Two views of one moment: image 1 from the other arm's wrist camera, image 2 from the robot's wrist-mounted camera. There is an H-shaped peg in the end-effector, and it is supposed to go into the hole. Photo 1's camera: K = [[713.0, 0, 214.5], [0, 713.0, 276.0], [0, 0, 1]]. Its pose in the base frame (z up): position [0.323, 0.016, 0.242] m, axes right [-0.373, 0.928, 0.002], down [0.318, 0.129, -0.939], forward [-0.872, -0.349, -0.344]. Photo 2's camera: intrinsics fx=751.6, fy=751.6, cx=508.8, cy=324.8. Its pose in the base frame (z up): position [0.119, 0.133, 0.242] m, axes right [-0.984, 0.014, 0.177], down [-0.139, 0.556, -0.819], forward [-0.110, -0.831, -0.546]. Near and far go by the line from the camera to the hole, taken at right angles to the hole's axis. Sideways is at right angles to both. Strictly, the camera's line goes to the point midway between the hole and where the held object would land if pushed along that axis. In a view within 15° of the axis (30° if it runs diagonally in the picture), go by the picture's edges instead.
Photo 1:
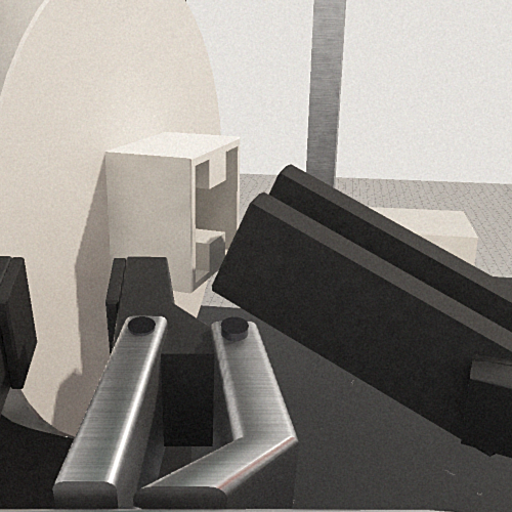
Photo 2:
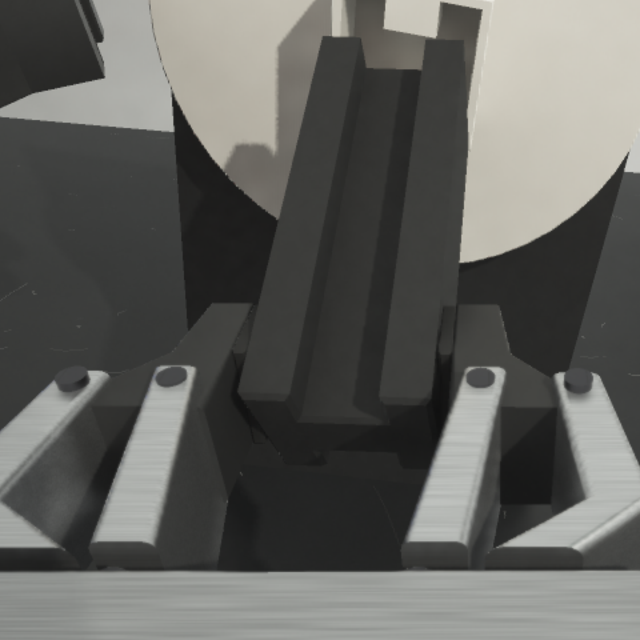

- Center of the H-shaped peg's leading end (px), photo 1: (249, 224)
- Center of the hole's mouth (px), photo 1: (217, 211)
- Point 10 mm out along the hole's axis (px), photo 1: (249, 214)
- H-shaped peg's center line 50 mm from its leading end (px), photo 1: (401, 312)
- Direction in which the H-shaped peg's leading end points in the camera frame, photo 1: [-0.85, -0.51, 0.14]
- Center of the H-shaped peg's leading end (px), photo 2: (401, 90)
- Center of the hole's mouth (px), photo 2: (406, 66)
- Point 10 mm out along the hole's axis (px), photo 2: (402, 78)
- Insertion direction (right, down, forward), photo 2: [-0.01, -0.56, 0.83]
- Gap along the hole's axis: 10 mm
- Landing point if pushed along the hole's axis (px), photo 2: (405, 79)
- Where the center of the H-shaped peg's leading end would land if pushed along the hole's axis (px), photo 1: (217, 221)
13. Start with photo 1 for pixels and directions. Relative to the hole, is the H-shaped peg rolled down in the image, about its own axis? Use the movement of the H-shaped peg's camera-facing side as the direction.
Yes
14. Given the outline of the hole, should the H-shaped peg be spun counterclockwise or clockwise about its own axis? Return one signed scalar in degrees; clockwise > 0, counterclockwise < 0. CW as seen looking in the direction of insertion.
+9.3
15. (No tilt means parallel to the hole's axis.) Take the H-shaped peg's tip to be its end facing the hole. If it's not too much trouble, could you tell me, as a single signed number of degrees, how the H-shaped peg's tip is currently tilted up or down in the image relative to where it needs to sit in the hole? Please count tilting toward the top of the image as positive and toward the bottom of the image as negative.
+23.5°
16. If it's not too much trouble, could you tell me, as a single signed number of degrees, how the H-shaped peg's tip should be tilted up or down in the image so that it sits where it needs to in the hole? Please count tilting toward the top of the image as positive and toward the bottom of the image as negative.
-23.5°
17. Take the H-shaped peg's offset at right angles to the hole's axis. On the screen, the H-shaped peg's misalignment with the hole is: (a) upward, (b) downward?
(b) downward
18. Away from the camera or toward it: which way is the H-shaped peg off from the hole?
away
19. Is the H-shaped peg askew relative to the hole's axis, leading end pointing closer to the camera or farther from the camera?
Closer
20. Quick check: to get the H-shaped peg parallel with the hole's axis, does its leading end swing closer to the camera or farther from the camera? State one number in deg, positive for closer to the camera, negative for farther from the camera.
-9.6
